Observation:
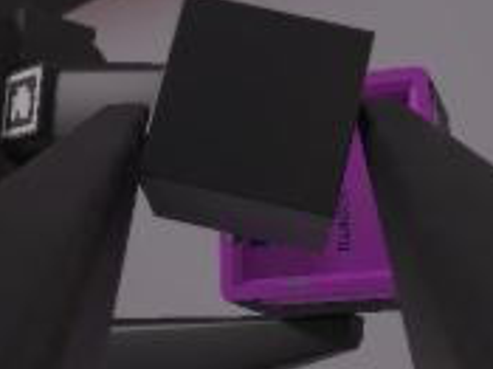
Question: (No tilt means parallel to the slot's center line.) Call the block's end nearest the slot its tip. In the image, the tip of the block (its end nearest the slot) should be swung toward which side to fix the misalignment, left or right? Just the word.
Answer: right
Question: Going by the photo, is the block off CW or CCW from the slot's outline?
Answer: It's off 14° CW.
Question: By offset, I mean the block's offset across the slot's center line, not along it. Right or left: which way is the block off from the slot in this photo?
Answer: It's off to the left.
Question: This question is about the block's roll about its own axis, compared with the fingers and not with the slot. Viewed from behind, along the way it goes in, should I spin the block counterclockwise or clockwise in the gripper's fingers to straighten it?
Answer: counterclockwise
